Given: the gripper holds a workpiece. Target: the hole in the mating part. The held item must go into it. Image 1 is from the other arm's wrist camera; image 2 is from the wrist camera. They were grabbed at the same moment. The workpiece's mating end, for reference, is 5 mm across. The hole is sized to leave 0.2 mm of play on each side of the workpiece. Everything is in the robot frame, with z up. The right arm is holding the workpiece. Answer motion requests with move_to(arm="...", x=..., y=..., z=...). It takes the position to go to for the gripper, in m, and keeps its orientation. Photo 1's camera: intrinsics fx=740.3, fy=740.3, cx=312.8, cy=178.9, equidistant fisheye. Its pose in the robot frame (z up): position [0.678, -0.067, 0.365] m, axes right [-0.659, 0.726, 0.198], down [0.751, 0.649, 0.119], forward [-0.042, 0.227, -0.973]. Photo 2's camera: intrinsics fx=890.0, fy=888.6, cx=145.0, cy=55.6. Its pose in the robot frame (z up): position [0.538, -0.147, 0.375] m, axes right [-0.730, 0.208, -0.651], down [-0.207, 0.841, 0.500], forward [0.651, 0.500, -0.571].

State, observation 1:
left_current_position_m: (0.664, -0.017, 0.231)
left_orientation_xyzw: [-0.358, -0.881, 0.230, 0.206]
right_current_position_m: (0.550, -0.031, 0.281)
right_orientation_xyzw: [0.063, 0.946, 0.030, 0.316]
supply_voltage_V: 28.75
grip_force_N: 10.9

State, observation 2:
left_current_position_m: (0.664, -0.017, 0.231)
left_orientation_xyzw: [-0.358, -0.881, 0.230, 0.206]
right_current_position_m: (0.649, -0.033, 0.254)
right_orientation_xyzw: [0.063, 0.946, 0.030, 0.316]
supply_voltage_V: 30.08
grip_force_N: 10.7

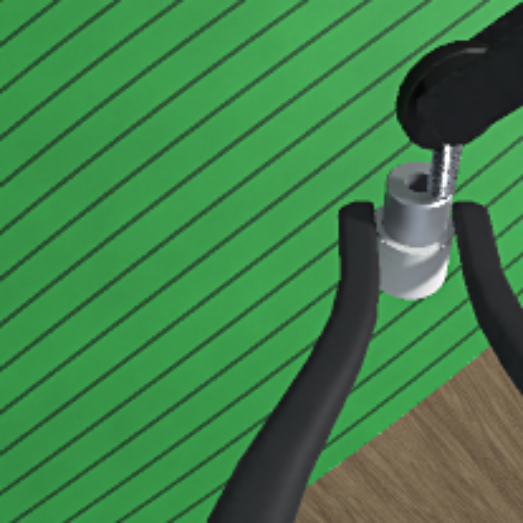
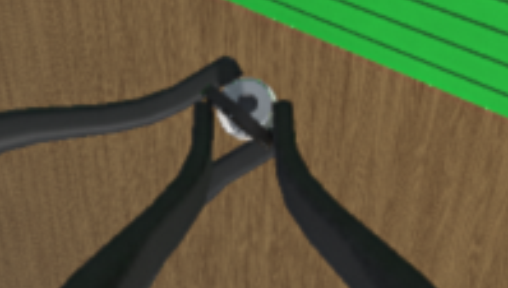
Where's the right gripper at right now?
(0.649, -0.033, 0.254)
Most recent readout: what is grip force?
10.7 N
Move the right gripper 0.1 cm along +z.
move_to(arm="right", x=0.649, y=-0.033, z=0.255)
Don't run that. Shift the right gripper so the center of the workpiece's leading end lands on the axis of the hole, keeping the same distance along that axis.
move_to(arm="right", x=0.649, y=-0.036, z=0.250)
